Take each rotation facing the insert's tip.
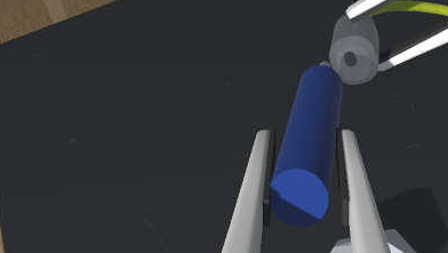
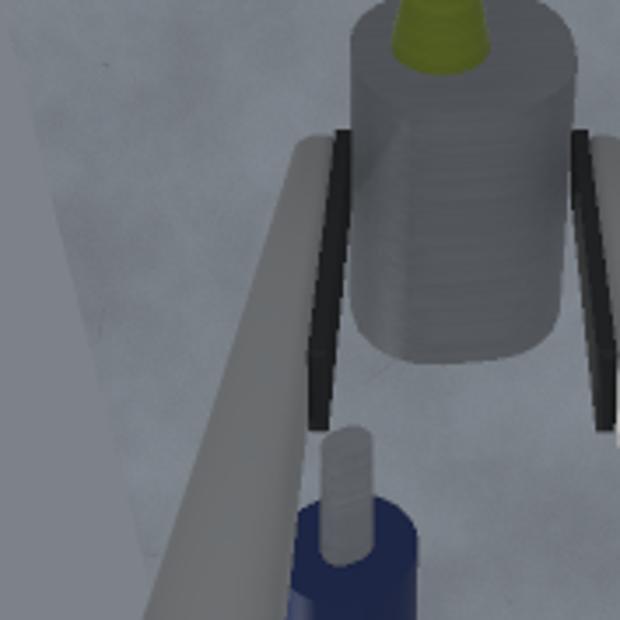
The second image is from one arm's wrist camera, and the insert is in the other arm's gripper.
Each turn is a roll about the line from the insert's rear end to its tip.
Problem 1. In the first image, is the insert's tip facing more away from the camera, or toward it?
Away
